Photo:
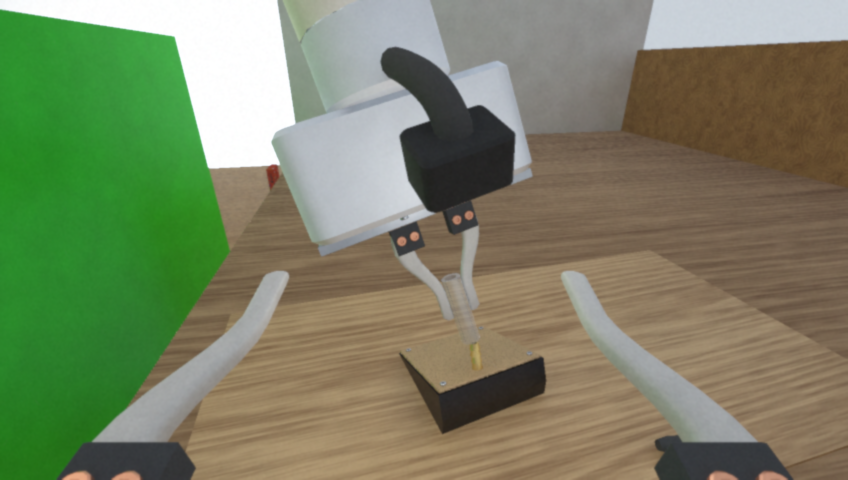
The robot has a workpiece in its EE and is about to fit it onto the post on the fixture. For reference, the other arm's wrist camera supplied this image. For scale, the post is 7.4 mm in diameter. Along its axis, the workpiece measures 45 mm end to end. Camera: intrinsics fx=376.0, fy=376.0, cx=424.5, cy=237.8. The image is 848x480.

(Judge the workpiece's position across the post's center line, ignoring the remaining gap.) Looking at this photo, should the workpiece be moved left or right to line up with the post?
It should be moved right.
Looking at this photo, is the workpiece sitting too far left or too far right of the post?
It's sitting too far left.
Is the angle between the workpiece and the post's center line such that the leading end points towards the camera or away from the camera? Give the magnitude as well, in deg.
8° away
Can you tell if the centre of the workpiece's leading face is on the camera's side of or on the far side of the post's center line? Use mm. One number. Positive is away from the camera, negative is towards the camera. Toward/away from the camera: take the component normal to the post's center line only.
-1.0
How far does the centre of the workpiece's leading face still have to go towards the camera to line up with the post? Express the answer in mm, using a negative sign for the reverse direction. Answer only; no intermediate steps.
-1.0
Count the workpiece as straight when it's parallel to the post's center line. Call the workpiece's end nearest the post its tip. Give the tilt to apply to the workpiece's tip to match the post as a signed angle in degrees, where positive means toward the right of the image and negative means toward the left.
-9°
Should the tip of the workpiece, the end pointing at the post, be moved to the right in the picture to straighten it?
No
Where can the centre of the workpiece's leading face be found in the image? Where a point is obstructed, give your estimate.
x=471, y=339
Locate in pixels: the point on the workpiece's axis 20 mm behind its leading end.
x=462, y=312
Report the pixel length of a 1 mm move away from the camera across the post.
0.6
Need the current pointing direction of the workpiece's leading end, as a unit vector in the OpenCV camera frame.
[0.32, 0.92, 0.23]
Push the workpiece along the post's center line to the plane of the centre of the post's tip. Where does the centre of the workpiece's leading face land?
x=471, y=343
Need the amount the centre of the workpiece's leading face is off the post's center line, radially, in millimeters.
1.9
